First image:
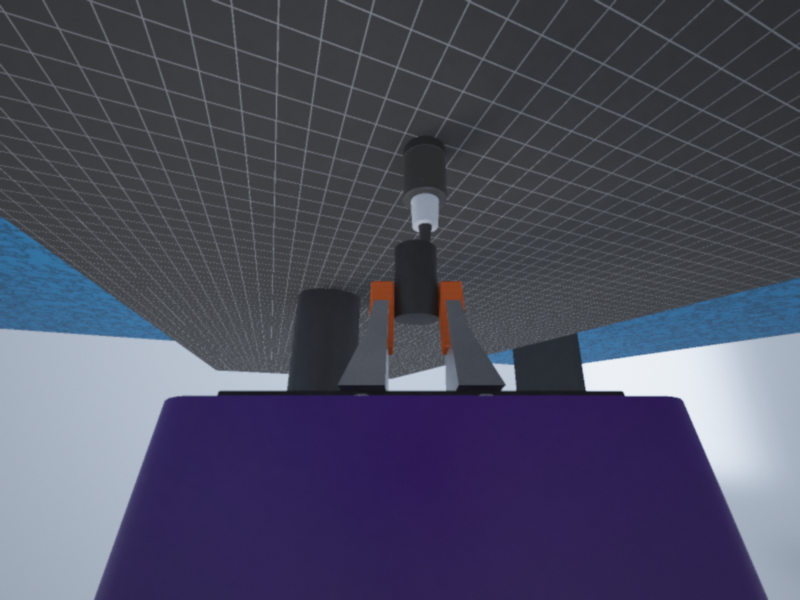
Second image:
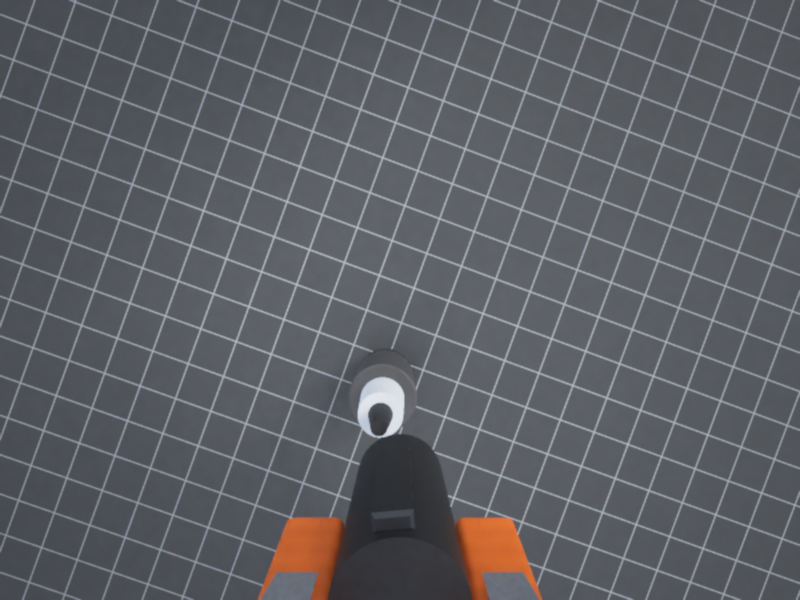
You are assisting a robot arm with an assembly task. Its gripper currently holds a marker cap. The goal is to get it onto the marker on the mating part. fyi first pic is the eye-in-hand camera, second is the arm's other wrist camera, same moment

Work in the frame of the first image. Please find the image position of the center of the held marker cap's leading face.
[415, 249]

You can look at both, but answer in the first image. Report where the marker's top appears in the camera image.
[425, 243]

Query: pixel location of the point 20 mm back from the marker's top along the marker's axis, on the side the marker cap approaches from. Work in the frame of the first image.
[425, 285]

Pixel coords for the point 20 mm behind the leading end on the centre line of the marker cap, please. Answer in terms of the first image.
[416, 294]

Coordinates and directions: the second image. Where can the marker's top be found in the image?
[378, 428]

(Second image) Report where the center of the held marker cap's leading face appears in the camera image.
[400, 474]

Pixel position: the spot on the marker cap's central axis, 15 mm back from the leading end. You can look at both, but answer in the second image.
[400, 523]

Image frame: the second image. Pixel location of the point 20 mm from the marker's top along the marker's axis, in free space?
[373, 474]

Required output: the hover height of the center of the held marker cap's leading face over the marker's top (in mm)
7

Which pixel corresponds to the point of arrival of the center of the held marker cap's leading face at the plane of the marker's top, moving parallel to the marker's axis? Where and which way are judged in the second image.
[399, 459]

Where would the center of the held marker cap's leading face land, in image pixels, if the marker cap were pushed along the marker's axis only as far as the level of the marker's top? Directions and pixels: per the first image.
[415, 235]

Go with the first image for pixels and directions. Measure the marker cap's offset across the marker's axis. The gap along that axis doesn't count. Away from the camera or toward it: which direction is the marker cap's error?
Toward the camera.

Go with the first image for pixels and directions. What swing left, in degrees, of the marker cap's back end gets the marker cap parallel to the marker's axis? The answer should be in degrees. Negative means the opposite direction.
0.8

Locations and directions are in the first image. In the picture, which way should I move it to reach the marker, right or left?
right

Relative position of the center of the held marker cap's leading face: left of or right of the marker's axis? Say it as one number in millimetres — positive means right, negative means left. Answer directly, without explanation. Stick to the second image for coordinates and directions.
5

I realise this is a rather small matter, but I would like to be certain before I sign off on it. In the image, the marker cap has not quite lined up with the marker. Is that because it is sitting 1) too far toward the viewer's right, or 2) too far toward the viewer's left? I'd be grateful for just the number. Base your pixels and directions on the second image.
1
